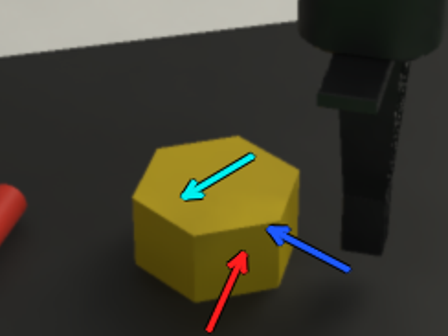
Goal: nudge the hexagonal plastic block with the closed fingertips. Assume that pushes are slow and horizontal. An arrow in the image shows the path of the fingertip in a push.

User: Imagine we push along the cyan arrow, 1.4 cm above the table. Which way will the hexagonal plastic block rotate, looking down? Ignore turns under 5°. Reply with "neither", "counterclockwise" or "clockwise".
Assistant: counterclockwise

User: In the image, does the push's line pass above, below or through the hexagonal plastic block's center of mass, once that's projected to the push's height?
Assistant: Above it

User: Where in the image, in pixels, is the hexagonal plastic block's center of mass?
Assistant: (217, 217)

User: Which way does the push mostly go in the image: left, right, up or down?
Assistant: left

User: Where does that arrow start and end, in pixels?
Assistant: From (251, 156) to (184, 196)
